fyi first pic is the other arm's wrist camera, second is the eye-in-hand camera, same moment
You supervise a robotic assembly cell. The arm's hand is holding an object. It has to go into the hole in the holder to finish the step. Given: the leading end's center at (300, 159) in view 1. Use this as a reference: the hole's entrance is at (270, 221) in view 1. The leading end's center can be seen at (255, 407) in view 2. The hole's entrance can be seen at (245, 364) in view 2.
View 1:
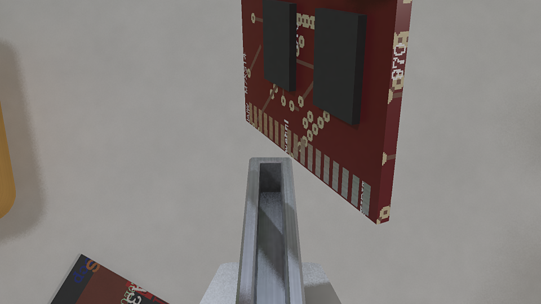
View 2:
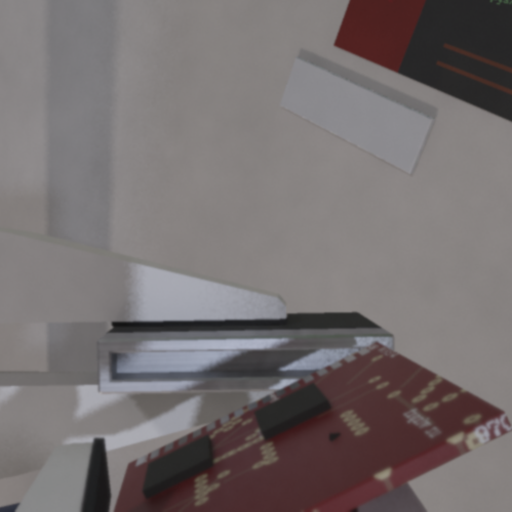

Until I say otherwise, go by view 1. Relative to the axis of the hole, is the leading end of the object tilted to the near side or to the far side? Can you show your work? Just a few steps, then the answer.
If it were straight, the object would be seen about 63° from end-on
It's seen about 66° from end-on
Its rear end leans 66 - 63 = 3° to the far side, so its leading end points to the near side
Answer: near side
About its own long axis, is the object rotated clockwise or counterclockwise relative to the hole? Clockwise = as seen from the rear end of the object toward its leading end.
counterclockwise
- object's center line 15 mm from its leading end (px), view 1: (301, 50)
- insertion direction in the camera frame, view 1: [0.00, 0.90, 0.43]
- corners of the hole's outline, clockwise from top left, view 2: (110, 353), (380, 348), (381, 375), (111, 380)
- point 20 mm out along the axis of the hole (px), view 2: (249, 392)
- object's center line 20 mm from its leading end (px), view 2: (269, 445)
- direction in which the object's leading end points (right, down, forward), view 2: [-0.02, 0.01, 1.00]
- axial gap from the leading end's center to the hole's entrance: 9.6 mm
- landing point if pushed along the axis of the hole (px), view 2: (253, 392)
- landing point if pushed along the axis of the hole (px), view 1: (298, 217)
